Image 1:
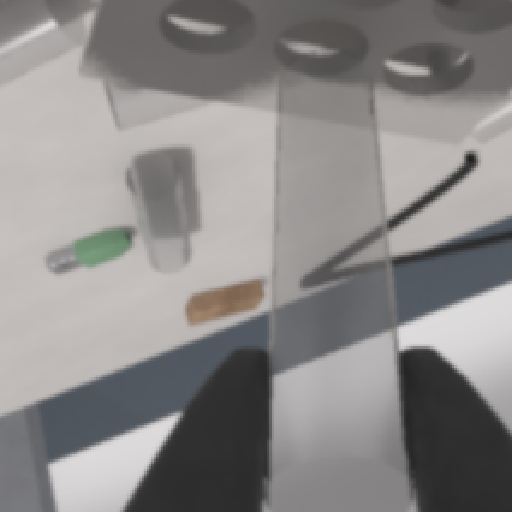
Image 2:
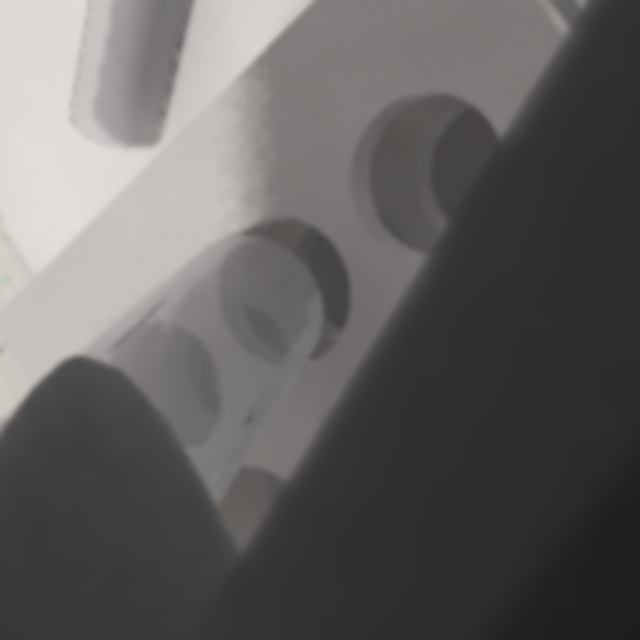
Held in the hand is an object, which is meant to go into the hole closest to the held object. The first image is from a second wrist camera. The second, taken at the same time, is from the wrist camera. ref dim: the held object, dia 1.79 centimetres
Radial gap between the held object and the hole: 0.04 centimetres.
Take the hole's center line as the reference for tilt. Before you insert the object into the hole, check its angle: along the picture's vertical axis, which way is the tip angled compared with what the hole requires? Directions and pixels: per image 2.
Up

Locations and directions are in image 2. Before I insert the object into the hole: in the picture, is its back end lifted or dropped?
Dropped

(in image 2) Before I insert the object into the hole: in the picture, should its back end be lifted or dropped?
Lifted

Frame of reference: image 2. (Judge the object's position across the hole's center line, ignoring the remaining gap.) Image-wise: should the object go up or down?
Up

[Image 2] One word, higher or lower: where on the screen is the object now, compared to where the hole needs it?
lower

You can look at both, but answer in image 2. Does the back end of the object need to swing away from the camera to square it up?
Yes
